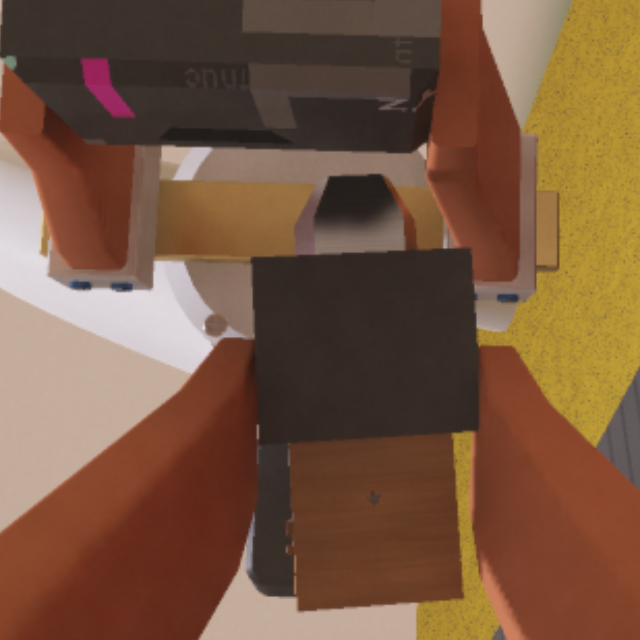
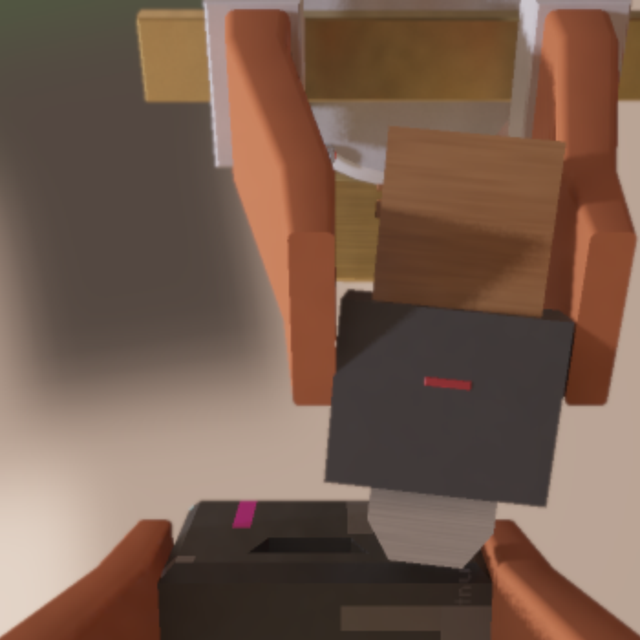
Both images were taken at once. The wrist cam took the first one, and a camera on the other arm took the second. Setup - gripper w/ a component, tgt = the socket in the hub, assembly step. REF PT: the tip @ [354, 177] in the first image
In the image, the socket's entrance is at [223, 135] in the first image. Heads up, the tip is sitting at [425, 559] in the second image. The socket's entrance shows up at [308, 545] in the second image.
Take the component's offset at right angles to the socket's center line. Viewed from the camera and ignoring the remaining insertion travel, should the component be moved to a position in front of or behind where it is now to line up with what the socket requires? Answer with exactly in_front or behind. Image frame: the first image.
in_front
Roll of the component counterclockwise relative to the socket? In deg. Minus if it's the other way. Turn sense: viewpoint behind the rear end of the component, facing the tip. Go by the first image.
-5
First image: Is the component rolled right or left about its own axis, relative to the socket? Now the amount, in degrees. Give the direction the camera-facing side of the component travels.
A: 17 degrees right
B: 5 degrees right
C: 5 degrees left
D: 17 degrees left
B
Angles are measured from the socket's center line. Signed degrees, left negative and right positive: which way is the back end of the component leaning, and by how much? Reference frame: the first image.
+5°
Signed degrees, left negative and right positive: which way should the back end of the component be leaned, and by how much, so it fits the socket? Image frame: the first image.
-5°
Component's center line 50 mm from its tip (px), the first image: [376, 568]
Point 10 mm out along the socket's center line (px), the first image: [219, 216]
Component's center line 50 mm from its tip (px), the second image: [472, 169]
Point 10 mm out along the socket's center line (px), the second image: [308, 478]
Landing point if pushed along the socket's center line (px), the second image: [425, 575]
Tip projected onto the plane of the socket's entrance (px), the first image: [354, 160]
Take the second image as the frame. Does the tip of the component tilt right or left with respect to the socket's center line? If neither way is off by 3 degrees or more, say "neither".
Left
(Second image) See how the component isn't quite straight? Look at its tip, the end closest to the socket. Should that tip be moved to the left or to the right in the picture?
Right
